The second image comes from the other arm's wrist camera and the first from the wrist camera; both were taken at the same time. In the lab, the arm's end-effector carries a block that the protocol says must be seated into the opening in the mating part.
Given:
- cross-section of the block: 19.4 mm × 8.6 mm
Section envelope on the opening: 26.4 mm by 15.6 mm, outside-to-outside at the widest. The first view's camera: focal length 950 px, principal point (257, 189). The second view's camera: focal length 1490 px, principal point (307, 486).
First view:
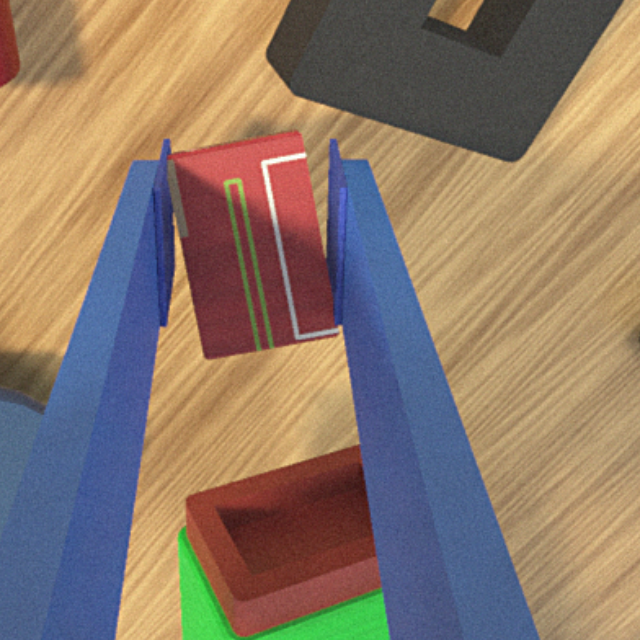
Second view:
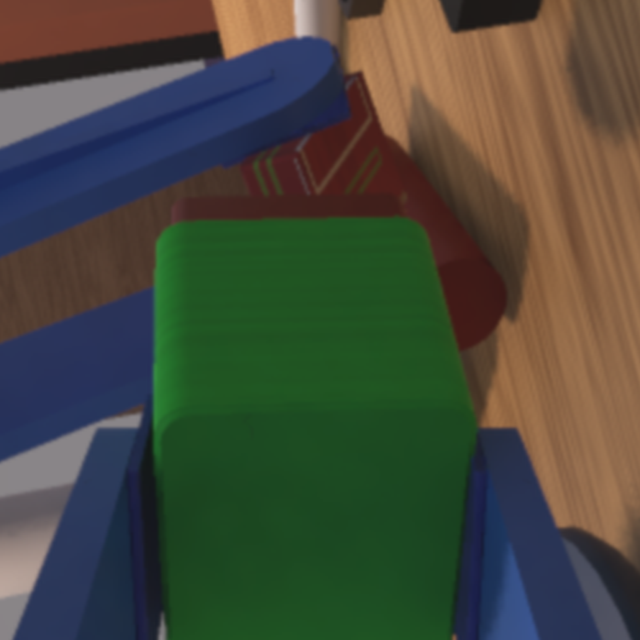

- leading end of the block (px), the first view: (272, 341)
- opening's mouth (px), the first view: (309, 514)
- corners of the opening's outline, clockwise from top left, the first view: (213, 506), (358, 461), (406, 523), (251, 576)
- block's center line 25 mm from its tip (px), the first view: (239, 173)
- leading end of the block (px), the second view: (295, 231)
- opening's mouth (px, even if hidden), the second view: (286, 338)
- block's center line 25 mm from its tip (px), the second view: (349, 153)
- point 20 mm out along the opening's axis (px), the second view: (276, 243)
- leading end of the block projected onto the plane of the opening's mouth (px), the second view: (314, 377)
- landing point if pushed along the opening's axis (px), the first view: (271, 511)
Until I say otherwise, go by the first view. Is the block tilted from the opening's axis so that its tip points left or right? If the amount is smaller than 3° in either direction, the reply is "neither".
right
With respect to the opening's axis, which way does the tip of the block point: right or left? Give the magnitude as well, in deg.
right, 12°
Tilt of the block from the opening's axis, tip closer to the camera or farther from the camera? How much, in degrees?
closer, 18°
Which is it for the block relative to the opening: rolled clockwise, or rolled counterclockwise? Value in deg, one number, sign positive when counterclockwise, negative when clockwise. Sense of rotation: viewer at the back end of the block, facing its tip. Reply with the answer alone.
-23
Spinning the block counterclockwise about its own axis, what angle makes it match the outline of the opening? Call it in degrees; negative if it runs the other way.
23
